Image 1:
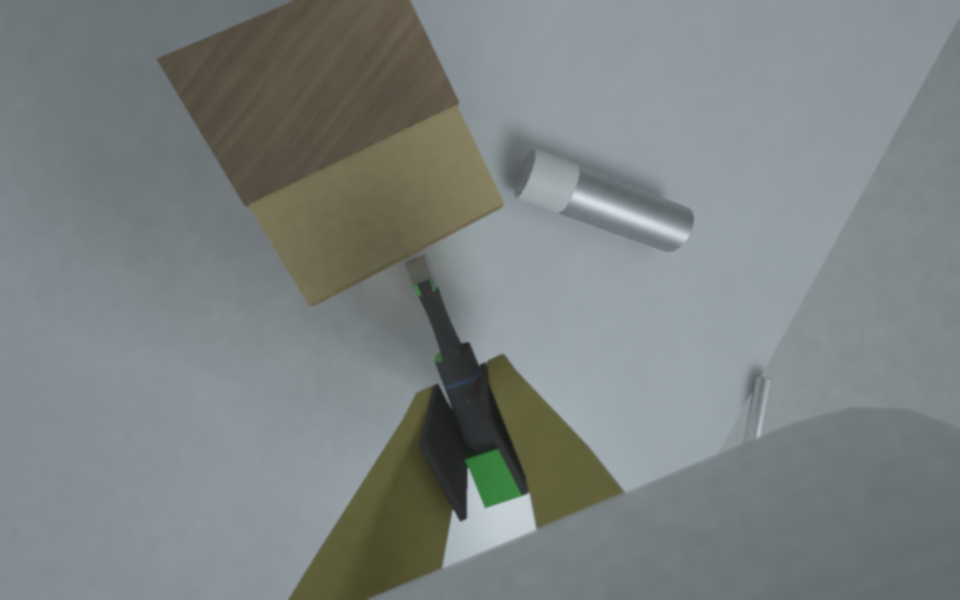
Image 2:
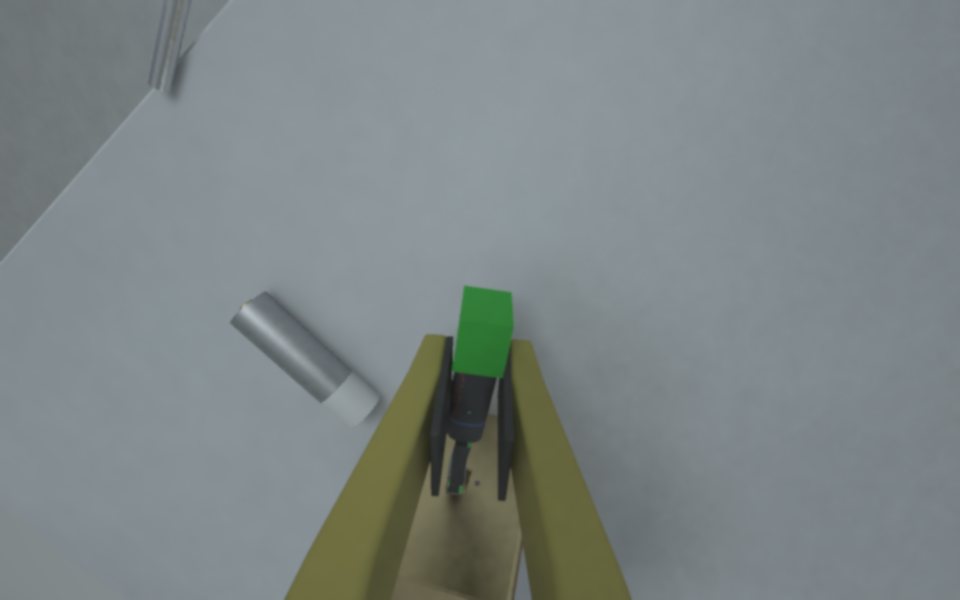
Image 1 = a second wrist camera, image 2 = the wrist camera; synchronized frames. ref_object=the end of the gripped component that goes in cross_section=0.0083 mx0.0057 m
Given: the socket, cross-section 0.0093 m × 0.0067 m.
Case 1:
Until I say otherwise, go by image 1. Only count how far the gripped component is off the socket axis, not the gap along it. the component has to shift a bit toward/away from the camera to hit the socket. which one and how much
away, 4 mm
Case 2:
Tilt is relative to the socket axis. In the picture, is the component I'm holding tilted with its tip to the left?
No
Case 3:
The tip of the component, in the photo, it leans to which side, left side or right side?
right
